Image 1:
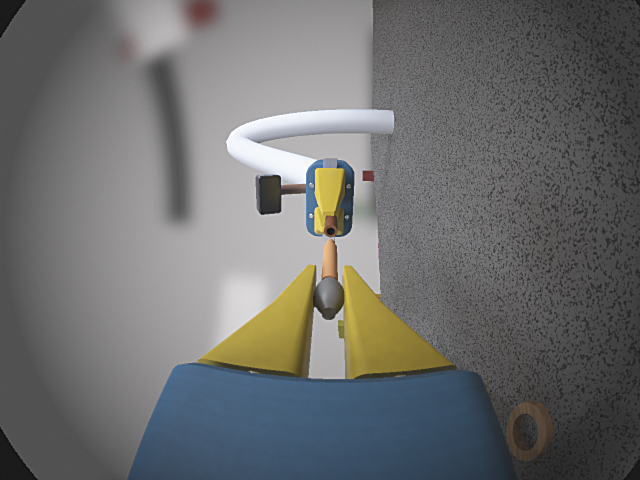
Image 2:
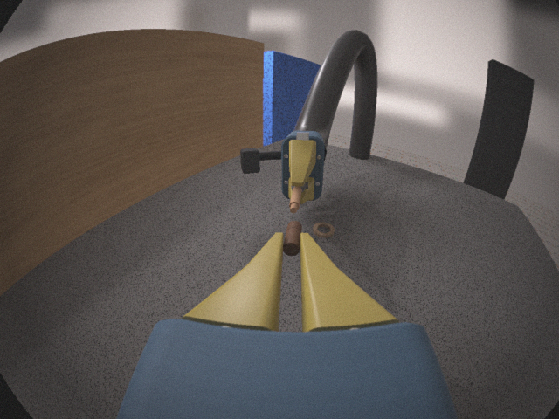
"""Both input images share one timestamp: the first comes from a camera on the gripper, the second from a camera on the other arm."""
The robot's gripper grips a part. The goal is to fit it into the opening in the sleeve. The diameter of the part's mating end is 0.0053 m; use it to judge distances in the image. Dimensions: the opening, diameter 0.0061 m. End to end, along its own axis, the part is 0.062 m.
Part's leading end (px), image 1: x=330, y=242
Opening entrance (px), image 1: x=330, y=231
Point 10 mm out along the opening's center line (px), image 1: x=330, y=237
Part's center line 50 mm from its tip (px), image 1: x=329, y=294
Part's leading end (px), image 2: x=293, y=210
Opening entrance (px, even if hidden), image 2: x=294, y=227
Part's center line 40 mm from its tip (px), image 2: x=297, y=190
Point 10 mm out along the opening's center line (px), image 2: x=296, y=219
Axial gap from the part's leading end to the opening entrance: 23.0 mm
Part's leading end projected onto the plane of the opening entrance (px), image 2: x=290, y=226
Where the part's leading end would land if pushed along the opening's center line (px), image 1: x=330, y=227
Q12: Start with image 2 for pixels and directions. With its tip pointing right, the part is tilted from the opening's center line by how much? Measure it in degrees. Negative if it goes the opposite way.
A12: 0
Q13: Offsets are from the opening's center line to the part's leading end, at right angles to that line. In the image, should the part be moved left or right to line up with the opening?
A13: Right
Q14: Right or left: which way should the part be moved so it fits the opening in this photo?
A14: right
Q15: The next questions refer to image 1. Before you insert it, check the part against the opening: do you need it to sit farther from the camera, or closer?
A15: Farther
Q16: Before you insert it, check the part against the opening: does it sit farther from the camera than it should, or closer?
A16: Closer
